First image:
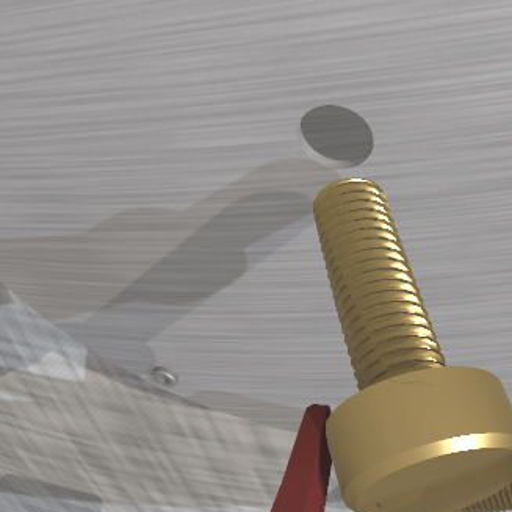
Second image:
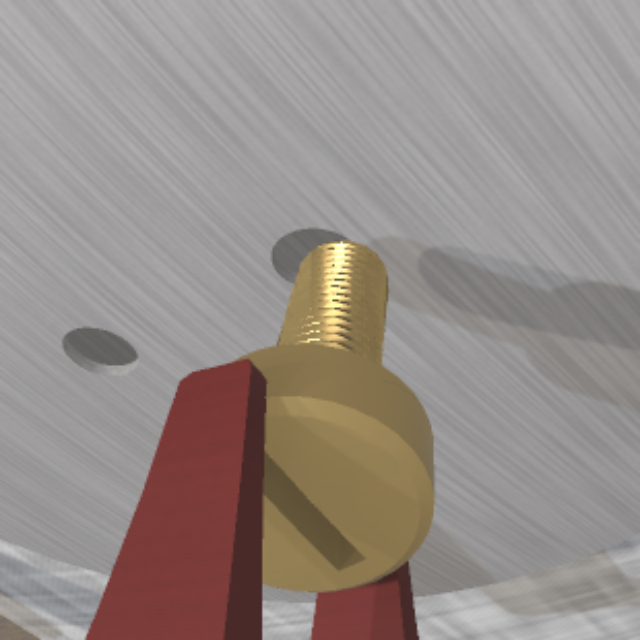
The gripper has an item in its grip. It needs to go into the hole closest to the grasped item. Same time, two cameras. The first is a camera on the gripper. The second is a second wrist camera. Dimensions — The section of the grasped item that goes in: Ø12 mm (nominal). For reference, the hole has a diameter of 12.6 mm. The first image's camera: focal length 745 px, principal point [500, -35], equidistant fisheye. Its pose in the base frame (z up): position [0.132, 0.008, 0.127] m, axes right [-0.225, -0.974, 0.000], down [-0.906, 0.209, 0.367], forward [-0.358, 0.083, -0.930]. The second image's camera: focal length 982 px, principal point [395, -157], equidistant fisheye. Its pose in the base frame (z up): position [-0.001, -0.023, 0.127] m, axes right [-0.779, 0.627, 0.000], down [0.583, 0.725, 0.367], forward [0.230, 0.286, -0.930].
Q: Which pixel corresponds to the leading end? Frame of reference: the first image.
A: [348, 202]
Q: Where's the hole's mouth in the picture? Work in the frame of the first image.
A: [335, 137]
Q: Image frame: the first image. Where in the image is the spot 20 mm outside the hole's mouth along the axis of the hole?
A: [309, 217]
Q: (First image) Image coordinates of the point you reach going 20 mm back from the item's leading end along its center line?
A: [378, 303]
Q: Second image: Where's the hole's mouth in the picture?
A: [316, 260]
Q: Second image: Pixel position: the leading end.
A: [343, 279]
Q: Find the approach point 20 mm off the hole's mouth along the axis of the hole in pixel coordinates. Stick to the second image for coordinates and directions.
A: [306, 370]
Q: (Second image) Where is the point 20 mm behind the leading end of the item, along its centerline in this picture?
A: [329, 353]
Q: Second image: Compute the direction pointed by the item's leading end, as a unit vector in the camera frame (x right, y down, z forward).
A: [0.03, 0.00, 1.00]
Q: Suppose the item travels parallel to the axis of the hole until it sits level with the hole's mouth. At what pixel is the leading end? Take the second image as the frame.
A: [346, 233]
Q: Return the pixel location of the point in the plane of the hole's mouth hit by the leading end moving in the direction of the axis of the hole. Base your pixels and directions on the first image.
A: [357, 169]
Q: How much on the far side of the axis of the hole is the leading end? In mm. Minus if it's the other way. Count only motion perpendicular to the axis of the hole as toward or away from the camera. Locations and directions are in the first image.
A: 5.0
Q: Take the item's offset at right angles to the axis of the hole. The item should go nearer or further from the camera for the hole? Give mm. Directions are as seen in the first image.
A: Nearer, 5.0 mm.
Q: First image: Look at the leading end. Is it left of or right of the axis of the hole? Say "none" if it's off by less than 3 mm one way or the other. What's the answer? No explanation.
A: Right
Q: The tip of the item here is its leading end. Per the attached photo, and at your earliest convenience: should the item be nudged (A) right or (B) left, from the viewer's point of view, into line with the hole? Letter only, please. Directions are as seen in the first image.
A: B
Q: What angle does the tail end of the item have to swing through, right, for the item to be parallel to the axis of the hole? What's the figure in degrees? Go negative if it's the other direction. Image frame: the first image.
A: -22
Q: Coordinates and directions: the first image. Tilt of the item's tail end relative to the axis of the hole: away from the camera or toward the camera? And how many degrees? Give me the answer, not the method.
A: 1 degree away
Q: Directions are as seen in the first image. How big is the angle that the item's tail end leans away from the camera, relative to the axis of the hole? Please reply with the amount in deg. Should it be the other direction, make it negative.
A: 1
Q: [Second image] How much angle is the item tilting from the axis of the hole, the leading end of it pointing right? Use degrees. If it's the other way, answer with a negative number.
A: 4
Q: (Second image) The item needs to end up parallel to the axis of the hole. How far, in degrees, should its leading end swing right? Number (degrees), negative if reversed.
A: -4
